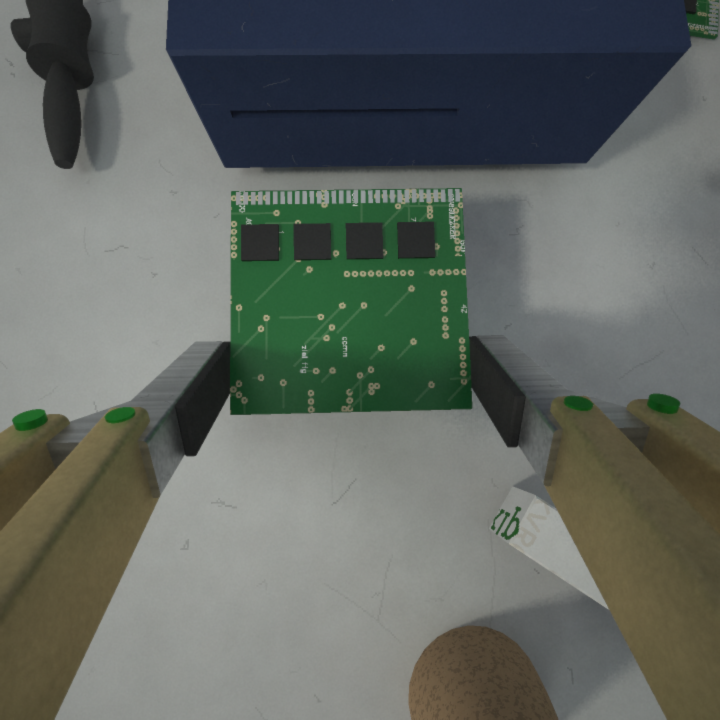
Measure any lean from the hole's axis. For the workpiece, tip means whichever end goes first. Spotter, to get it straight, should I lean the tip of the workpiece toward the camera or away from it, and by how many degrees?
Away from the camera, 4°
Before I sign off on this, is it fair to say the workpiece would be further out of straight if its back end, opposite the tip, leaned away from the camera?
Yes
